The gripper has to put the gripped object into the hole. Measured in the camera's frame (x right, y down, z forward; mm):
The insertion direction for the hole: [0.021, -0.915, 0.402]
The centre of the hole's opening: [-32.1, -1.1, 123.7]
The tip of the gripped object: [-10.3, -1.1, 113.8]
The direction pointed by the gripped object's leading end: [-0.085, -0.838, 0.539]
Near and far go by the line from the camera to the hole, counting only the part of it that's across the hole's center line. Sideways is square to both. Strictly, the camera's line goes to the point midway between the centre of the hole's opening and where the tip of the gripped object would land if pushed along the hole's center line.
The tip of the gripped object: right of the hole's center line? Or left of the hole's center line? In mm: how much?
right, 20 mm
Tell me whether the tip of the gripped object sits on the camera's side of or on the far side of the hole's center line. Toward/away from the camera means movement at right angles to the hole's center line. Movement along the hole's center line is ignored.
camera's side
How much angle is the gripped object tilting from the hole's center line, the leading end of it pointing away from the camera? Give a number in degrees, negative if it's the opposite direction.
10
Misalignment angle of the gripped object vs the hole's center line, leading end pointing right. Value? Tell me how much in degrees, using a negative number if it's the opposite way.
-4
